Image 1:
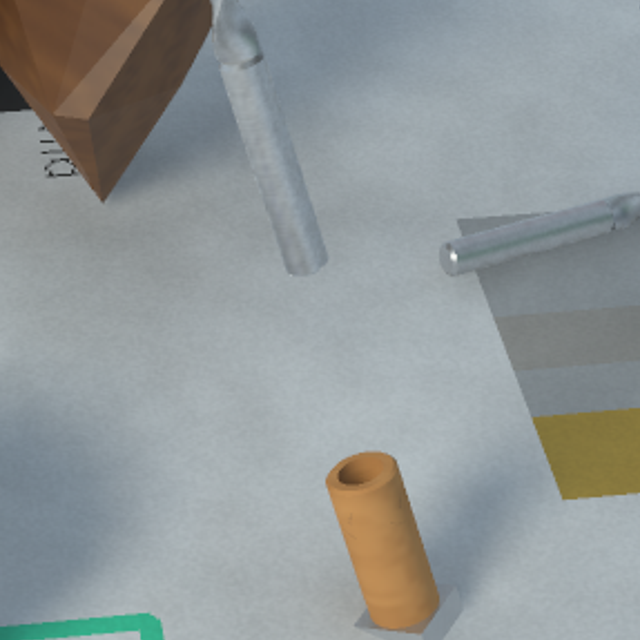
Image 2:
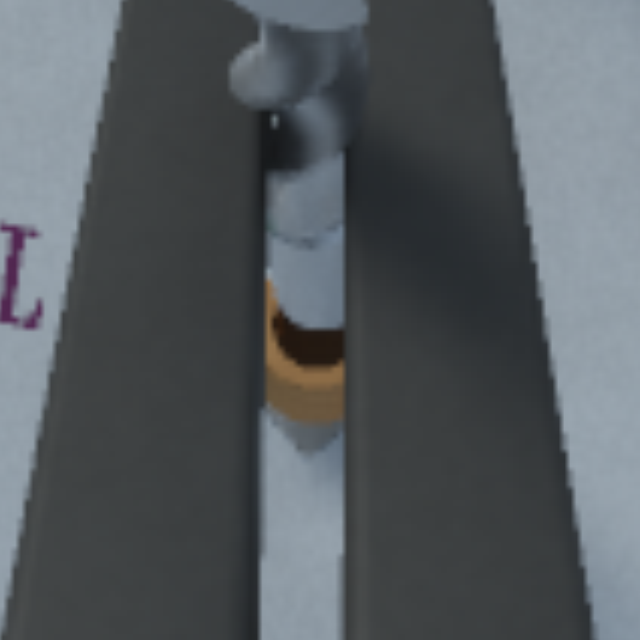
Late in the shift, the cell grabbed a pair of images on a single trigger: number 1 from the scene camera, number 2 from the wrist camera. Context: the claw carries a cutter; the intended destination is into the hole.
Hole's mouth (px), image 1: [360, 470]
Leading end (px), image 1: [308, 266]
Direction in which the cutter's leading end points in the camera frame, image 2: [0.01, 0.30, 0.96]
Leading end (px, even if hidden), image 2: [321, 284]
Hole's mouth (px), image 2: [317, 324]
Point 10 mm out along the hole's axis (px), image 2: [318, 302]
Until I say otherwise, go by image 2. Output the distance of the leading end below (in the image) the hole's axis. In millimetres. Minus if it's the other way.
1.6
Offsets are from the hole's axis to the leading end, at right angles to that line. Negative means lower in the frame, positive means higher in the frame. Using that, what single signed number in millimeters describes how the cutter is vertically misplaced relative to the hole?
-1.6 mm
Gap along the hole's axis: 27.9 mm
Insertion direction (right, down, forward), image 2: [-0.02, 0.29, 0.96]
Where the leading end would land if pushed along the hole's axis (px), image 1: [372, 465]
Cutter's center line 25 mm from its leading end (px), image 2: [312, 197]
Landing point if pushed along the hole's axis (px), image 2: [318, 348]
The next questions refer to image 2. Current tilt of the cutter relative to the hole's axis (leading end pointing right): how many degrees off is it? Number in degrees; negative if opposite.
1
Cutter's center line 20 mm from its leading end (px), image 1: [258, 114]
